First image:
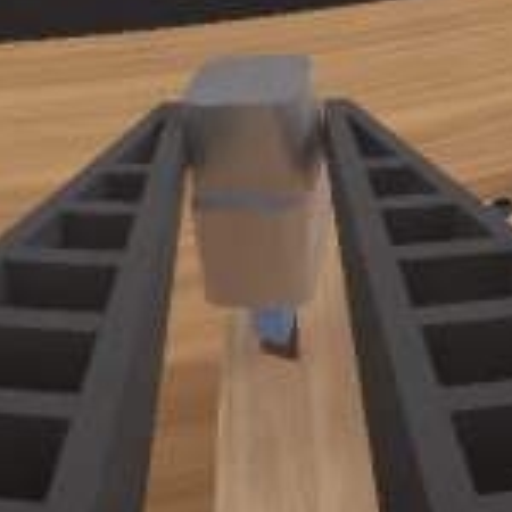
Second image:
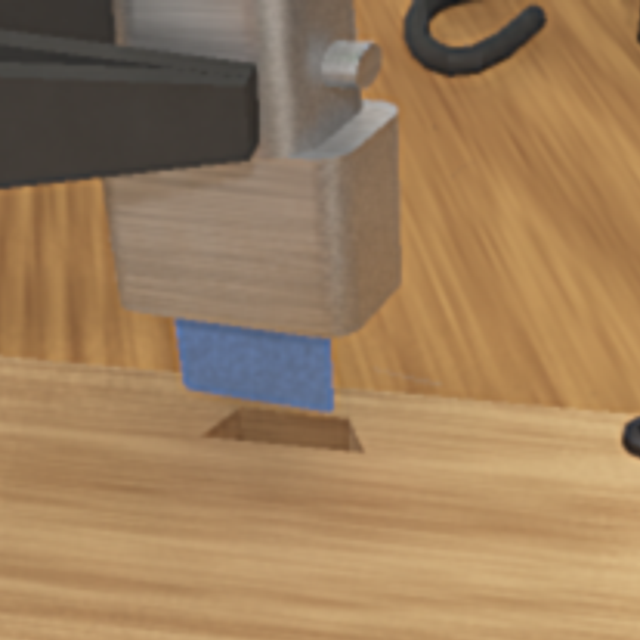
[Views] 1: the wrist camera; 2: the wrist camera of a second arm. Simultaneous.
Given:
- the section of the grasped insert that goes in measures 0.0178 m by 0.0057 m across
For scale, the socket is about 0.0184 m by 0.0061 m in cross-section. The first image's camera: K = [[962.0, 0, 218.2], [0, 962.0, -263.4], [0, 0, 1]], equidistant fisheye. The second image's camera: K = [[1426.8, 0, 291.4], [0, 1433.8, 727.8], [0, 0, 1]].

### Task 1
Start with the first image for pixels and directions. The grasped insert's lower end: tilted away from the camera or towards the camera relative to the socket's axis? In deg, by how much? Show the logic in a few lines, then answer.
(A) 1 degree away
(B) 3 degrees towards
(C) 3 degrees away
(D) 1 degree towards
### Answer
If it were straight, the grasped insert would be seen about 57° from end-on
It's seen about 54° from end-on
Its rear end leans 57 - 54 = 3° towards the camera, so its lower end points away from the camera
=> C
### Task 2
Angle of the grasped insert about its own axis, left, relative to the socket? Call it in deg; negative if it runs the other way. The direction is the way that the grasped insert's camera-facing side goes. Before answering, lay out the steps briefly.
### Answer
Across its lower end, its midline runs from [262, 313] to [296, 314]
Matched to the socket, that would run from [261, 315] to [296, 312]
So it's rolled about 12° left
=> 12
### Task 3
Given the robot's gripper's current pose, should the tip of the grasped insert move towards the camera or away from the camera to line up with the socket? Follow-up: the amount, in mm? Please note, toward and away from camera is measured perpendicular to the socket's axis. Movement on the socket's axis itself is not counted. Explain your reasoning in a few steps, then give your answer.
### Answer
The first image: lower end at [279, 313], socket at [279, 331]
The second image: lower end at [269, 389], socket at [287, 428]
Let g be the gap along the axis, d the offset away from the first image's camera, and s the offset to the right in the first image
s ≈ 0.0 mm
In the first image it looks 2.9 mm out along the axis: 0.83 g + 0.56 d = 2.9
In the second image it looks -1.7 mm across the axis (right is positive): 0.96 d - 0.28 s = -1.7
Solving: g = 4.7 mm, d = -1.8 mm
=> away, 1.8 mm
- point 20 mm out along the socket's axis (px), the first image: [278, 228]
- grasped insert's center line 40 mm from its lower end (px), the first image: [250, 93]
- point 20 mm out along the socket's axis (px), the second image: [278, 258]
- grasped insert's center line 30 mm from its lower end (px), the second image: [242, 95]
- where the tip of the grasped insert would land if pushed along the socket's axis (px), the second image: [271, 426]
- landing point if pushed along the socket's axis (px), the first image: [279, 337]
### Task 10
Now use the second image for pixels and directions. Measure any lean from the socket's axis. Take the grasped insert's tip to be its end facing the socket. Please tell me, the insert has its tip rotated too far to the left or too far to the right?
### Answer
Too far to the right.
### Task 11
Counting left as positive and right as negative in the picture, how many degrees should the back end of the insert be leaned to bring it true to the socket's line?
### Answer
-2°
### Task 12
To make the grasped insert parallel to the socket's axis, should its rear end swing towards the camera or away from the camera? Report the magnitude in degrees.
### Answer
towards, 6 degrees
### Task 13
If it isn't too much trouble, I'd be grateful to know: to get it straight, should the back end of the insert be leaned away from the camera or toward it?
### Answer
Toward
